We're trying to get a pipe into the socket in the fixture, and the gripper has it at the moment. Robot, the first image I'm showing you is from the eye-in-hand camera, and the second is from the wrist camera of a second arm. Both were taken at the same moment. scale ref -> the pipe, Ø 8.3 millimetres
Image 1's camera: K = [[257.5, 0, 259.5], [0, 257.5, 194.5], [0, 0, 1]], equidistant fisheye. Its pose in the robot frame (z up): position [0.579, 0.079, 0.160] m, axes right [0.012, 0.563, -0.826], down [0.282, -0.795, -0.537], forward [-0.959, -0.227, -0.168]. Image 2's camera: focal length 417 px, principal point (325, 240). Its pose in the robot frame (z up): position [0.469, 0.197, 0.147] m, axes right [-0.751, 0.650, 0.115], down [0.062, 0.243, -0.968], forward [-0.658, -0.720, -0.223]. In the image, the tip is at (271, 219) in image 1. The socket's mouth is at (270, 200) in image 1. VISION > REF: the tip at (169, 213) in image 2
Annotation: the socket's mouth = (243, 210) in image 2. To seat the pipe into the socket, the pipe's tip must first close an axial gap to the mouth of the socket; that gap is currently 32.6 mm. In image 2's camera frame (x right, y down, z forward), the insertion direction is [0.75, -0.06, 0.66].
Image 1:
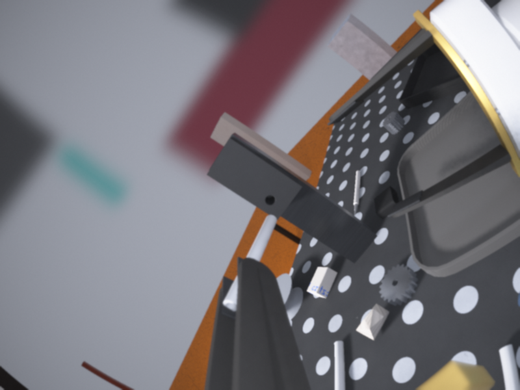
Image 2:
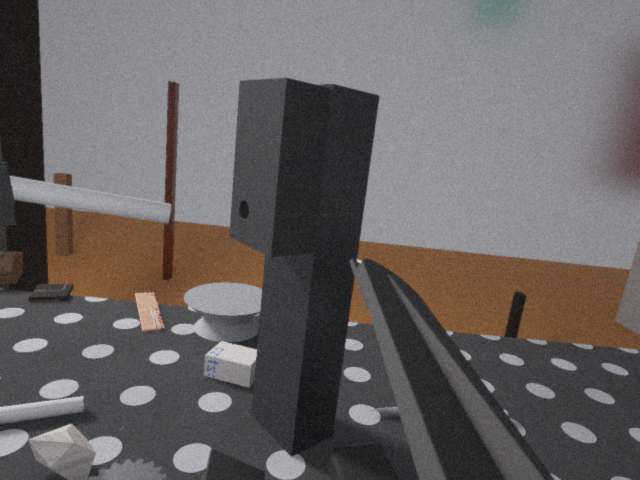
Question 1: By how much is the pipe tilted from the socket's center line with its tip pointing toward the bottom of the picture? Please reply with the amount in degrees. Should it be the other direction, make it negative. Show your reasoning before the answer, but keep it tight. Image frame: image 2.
Tip at (169, 213)
50 mm back along its center line: (26, 190)
If it were straight, that would be at (22, 216)
The difference has a component of 27.5 px toward the top of the picture
At about 2.85 px/mm, that's 27.5 / 2.85 = 9.6 mm
Its back end leans asin(9.6 / 50) = 11° that way, so its tip points toward the bottom of the picture
Answer: +11
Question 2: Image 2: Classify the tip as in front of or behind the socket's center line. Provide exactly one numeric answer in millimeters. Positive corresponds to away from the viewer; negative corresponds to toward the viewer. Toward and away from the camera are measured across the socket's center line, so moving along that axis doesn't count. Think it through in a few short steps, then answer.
Image 2: tip at (169, 213), socket at (243, 210)
Image 1: tip at (271, 219), socket at (270, 200)
Let g be the gap along the axis, d the offset away from image 2's camera, and s the offset downward in image 2
s ≈ 1.0 mm
In image 2 it looks 30.5 mm out along the axis: 0.86 g + 0.5 d = 30.5
In image 1 it looks 14.3 mm out along the axis: 0.31 g + 0.8 d + 0.51 s = 14.3
Solving: g = 32.8 mm, d = 4.5 mm
Answer: +4.5
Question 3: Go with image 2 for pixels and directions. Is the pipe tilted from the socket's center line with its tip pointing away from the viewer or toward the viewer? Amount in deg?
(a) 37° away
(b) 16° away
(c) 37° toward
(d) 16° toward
d
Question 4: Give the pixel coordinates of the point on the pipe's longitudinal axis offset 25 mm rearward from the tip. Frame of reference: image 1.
(262, 239)
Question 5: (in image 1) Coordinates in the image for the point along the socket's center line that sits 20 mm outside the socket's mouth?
(271, 207)
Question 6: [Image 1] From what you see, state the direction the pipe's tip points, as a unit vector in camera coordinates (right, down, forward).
[0.27, -0.44, 0.86]
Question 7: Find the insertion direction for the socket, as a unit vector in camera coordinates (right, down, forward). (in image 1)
[-0.01, -0.28, 0.96]
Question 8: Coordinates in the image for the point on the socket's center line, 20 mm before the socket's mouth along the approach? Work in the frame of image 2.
(202, 210)
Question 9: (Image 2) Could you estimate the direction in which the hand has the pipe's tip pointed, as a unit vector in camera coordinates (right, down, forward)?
[0.89, 0.15, 0.43]
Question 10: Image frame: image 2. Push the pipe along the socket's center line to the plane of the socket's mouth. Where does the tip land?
(238, 212)
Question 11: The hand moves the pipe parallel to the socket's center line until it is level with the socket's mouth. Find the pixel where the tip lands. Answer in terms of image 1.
(269, 205)
